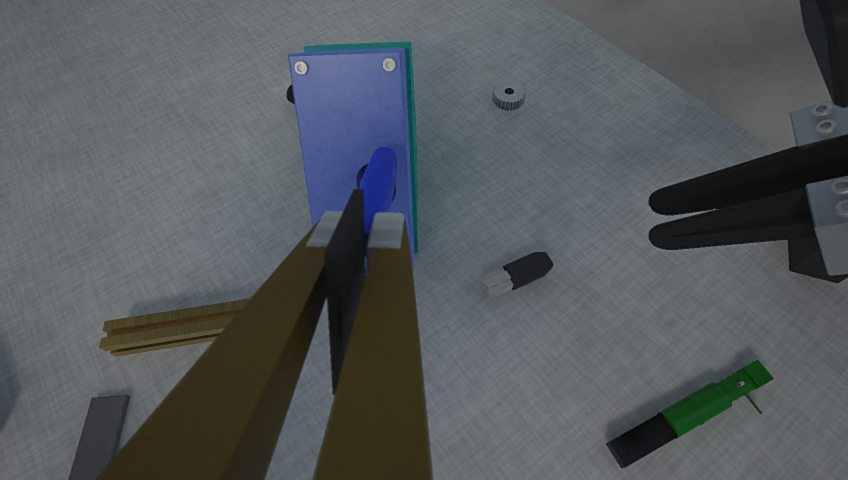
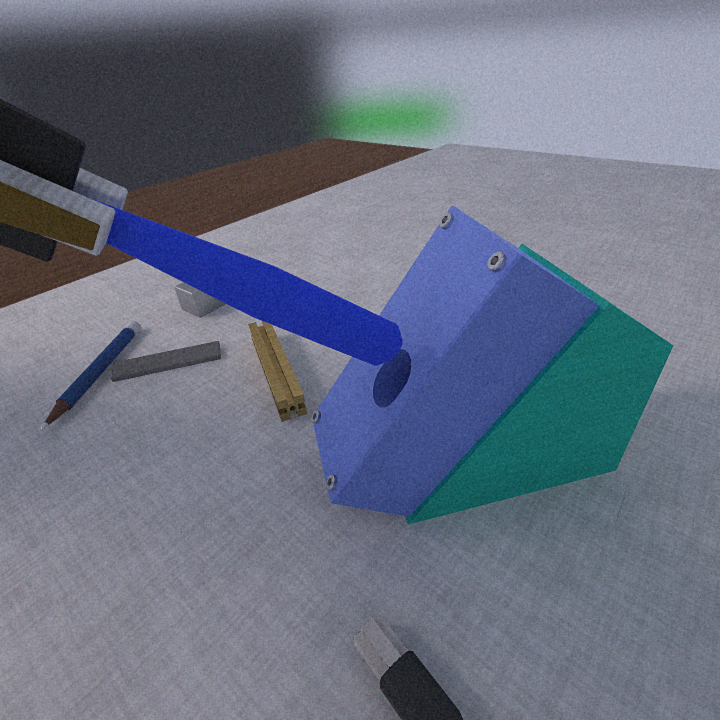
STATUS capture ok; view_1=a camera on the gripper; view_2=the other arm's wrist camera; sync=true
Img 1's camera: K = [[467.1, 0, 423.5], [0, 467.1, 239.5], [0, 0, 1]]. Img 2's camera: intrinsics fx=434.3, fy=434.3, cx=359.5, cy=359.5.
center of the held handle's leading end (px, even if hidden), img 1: (385, 162)
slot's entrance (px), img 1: (376, 186)
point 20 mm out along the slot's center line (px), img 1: (371, 199)
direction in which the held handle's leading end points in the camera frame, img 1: [-0.01, -0.37, 0.93]
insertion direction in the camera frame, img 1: [0.00, -0.40, 0.91]
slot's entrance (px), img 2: (391, 378)
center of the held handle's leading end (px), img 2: (393, 348)
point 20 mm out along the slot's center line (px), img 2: (345, 361)
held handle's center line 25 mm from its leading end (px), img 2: (330, 321)
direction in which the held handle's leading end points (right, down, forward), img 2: [0.81, 0.32, 0.50]
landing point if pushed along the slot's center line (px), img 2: (418, 358)
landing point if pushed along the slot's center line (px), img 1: (386, 156)
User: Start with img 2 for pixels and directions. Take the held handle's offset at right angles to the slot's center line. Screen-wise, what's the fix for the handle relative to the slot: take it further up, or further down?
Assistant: Take it further down on the screen.
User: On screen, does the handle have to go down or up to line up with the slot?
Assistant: Down
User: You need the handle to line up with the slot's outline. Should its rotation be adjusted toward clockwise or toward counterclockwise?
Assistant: It should be adjusted toward counterclockwise.
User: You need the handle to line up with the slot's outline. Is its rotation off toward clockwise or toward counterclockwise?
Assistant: It's off toward clockwise.
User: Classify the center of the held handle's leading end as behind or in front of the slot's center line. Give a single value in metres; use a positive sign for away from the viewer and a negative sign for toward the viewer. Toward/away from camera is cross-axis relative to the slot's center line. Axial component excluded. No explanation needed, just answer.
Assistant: -0.0116
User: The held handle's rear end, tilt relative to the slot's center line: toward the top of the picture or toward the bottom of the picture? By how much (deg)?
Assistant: 1 deg up
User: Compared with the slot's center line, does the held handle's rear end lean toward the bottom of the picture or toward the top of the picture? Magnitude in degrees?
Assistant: 1 deg up
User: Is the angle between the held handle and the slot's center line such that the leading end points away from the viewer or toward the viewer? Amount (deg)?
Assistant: 1 deg away
